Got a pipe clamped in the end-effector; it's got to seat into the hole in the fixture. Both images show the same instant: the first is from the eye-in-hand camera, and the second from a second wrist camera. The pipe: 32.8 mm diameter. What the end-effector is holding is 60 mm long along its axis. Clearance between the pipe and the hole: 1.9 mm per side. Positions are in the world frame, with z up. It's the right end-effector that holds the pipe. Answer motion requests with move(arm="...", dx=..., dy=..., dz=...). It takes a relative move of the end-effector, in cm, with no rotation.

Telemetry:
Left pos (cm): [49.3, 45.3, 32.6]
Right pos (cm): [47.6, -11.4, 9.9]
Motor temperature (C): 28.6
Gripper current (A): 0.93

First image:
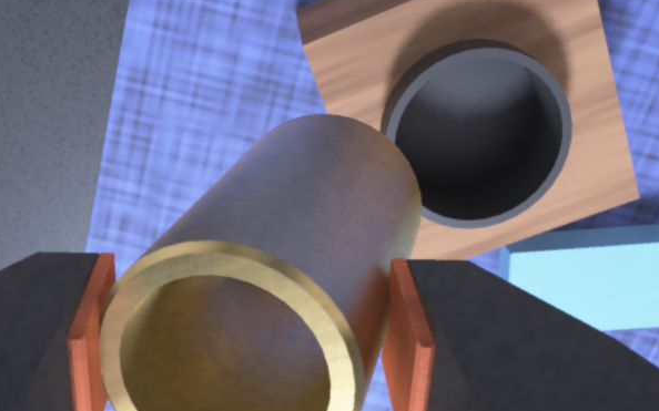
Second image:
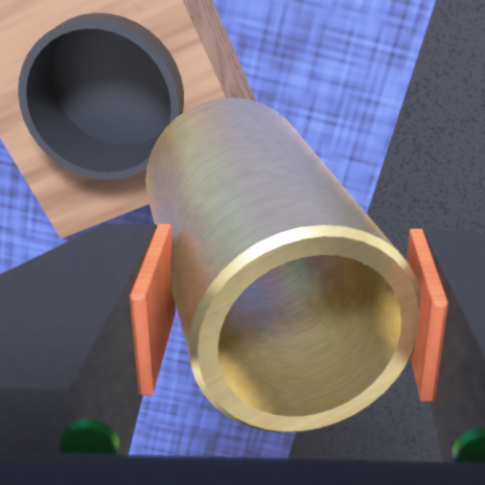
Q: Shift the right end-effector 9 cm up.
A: move(arm="right", dx=0.0, dy=0.0, dz=9.0)

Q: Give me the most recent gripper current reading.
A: 0.93 A
